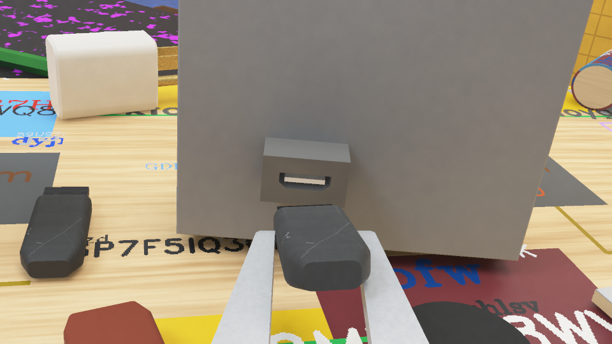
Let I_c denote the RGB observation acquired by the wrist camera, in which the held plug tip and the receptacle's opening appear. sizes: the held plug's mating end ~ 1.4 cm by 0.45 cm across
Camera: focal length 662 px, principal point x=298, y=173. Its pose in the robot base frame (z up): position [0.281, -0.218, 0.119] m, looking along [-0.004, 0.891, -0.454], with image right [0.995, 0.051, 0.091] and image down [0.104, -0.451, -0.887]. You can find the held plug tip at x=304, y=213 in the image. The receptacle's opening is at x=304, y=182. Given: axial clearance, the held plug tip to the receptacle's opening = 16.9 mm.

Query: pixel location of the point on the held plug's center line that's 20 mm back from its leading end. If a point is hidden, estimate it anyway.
x=315, y=237
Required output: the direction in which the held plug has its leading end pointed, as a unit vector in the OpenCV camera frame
[-0.11, -0.20, 0.97]
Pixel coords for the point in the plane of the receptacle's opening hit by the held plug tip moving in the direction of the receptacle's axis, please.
x=304, y=182
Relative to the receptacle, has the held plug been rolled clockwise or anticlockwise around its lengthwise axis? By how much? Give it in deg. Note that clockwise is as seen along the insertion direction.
5° anticlockwise
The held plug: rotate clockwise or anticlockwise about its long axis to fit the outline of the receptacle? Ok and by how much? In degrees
5° clockwise
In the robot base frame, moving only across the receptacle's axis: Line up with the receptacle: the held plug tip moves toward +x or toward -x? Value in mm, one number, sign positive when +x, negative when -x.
0
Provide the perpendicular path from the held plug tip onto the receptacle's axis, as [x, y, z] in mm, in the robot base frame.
[0.0, 0.0, 0.0]
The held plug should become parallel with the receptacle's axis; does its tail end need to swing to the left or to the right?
Left
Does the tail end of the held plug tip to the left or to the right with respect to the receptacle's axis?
Right
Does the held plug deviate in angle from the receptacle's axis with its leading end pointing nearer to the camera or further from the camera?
Further
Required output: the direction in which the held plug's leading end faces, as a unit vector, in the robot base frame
[-0.13, 0.95, -0.27]
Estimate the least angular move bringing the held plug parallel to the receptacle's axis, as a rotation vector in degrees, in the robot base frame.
[16, 1, -5]
